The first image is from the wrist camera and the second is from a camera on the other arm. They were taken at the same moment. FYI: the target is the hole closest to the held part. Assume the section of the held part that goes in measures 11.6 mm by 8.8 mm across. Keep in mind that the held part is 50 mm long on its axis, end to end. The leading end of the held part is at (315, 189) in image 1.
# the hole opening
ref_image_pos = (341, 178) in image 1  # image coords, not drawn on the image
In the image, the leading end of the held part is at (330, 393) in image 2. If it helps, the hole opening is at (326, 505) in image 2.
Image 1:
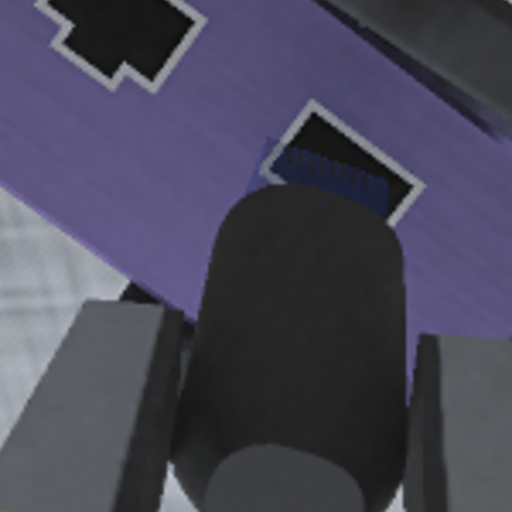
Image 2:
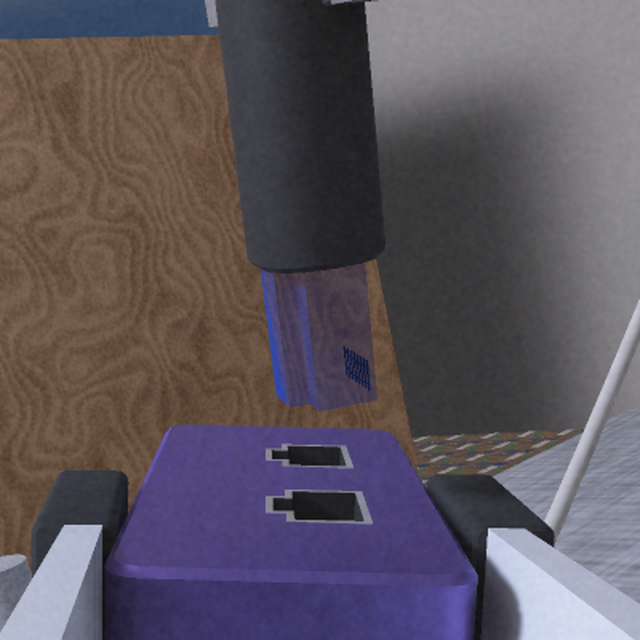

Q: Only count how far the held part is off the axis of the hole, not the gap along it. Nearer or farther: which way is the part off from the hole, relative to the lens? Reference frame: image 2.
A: Farther

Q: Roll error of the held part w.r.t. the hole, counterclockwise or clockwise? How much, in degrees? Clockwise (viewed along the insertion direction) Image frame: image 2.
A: counterclockwise, 16 deg

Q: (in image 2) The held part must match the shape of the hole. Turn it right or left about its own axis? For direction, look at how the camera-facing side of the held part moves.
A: left

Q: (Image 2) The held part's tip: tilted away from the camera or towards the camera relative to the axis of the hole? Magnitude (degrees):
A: away, 8 deg

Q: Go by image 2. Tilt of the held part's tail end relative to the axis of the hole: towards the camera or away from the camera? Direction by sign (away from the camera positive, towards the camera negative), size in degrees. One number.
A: -8

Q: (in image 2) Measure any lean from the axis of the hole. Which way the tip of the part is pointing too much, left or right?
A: It points too much to the right.

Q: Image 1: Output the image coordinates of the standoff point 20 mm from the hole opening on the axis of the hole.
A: (331, 227)

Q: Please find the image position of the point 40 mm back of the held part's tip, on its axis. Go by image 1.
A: (291, 424)

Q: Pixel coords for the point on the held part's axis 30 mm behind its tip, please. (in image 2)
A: (300, 112)

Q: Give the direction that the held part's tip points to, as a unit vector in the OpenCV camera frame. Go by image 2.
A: [0.12, 0.94, 0.31]

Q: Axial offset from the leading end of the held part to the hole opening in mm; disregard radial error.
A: 12.1 mm

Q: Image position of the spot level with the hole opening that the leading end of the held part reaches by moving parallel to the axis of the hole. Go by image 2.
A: (326, 500)

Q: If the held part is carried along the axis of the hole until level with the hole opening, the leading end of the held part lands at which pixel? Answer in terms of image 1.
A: (322, 161)

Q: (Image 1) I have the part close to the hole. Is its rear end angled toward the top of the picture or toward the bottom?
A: Bottom

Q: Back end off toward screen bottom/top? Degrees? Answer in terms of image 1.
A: Toward screen bottom, 11°
